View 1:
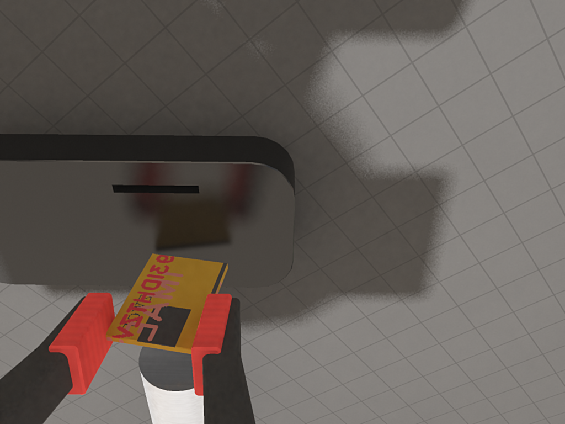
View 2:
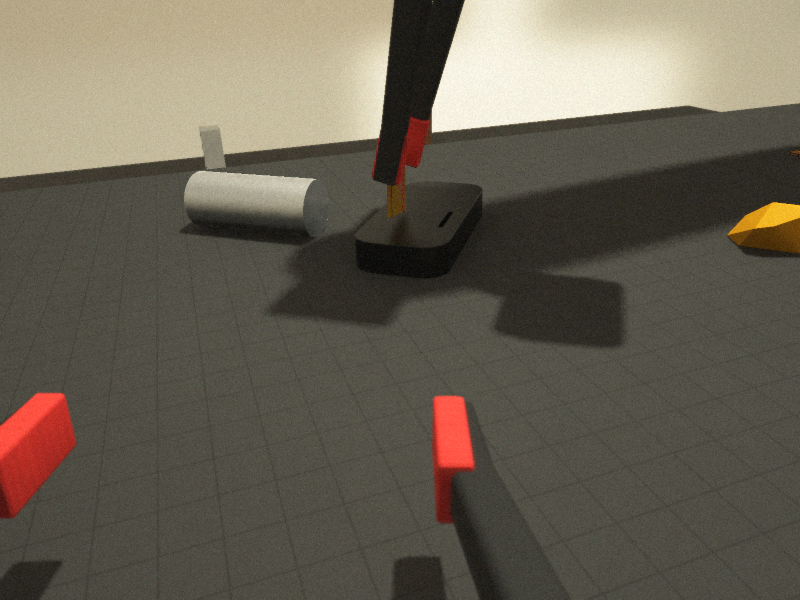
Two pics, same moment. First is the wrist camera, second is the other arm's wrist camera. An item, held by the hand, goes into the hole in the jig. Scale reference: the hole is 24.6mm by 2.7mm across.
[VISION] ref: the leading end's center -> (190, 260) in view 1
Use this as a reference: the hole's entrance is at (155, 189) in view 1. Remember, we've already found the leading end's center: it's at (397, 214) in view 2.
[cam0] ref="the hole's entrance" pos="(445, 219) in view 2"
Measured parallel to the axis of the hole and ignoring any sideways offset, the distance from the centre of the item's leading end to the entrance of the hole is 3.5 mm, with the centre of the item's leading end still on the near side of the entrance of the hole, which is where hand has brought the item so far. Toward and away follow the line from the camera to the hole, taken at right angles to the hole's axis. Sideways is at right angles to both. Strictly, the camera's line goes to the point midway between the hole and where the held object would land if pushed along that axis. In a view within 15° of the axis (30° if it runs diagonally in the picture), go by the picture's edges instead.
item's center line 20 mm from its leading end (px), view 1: (165, 309)
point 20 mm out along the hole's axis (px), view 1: (138, 232)
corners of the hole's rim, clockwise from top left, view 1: (111, 184), (198, 185), (199, 193), (113, 192)
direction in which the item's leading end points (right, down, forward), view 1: [0.19, -0.61, 0.77]
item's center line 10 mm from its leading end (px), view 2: (396, 194)
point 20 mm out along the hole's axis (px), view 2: (446, 181)
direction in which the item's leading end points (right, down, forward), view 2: [0.01, 0.96, 0.29]
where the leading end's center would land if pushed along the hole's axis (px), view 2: (397, 220)
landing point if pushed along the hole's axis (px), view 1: (192, 253)

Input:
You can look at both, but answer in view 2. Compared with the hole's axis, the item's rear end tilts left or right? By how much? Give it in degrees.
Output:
1 degree right

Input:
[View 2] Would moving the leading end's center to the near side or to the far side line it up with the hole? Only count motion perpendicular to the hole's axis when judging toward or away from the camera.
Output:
far side

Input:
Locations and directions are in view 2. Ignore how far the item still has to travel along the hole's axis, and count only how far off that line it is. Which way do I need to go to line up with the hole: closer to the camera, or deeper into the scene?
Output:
Deeper into the scene.

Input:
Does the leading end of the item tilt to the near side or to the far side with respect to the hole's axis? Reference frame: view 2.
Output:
near side

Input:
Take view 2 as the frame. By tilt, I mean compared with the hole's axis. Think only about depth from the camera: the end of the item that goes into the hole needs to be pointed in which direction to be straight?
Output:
Away from the camera

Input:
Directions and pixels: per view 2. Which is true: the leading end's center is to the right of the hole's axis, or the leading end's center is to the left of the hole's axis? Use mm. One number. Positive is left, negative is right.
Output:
24.9
